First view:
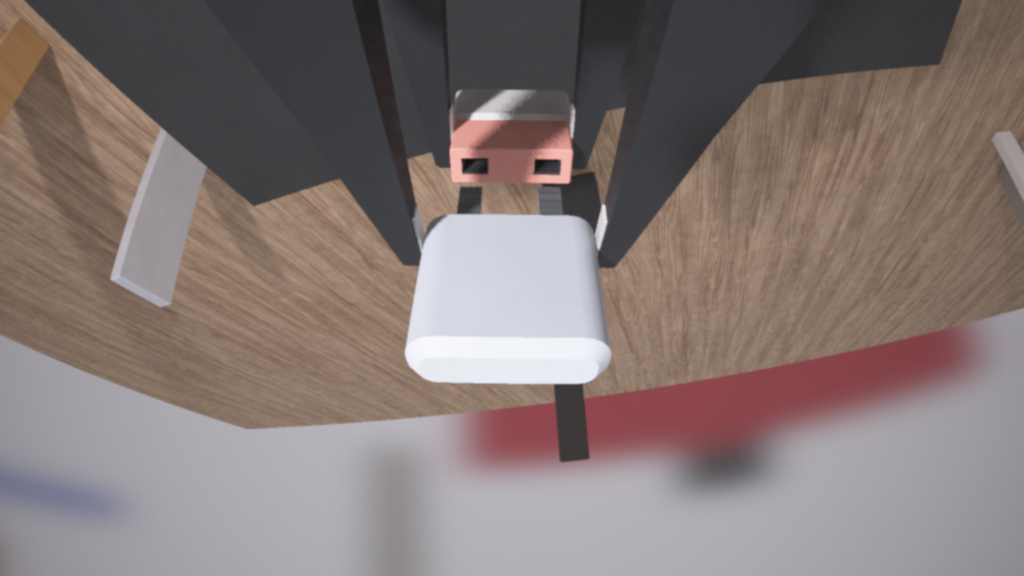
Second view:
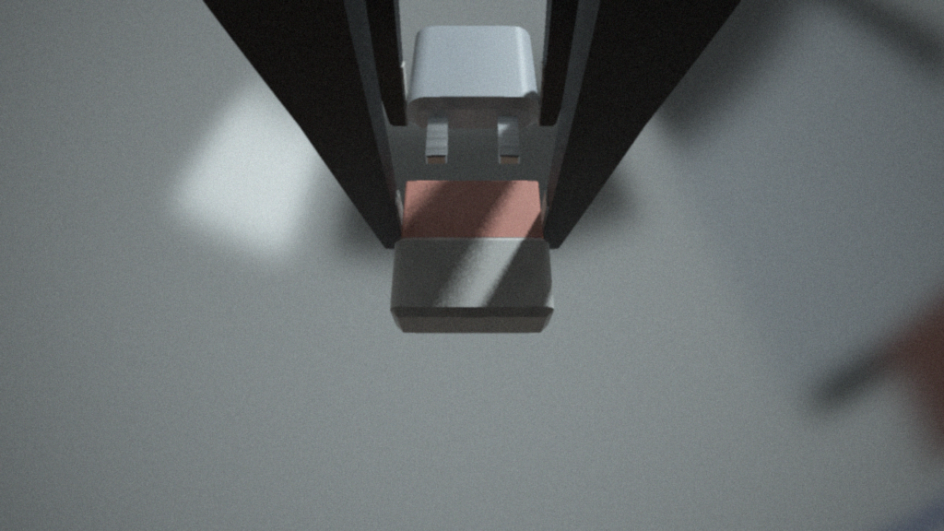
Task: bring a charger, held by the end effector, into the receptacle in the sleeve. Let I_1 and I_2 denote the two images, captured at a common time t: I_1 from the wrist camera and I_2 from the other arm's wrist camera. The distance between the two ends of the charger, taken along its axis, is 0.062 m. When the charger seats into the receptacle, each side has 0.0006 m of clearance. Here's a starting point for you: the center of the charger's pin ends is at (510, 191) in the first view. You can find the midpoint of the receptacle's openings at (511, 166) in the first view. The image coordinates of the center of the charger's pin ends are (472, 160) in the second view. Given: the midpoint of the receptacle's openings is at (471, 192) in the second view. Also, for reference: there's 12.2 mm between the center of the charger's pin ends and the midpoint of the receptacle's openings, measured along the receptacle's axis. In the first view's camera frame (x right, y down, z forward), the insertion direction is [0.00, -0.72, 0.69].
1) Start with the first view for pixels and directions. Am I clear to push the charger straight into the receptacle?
Yes. It's lined up and straight, so slide it straight in.
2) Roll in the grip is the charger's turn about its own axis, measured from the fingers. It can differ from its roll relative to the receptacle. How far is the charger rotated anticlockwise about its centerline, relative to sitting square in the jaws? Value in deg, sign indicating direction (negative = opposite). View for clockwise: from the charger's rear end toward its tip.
0
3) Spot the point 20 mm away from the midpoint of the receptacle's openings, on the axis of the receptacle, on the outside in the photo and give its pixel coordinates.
(510, 206)
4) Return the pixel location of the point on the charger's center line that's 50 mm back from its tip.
(508, 327)
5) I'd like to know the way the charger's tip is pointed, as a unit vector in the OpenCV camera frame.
[0.00, -0.72, 0.69]
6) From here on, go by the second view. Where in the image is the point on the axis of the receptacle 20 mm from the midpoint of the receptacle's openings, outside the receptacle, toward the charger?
(471, 140)
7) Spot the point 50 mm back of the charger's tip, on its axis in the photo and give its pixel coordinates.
(472, 55)
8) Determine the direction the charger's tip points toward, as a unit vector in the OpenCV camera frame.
[0.00, 0.89, -0.45]
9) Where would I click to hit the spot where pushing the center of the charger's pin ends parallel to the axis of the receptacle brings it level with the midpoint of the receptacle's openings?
(472, 193)
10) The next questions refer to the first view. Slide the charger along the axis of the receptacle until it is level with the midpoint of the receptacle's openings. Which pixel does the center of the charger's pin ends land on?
(510, 167)
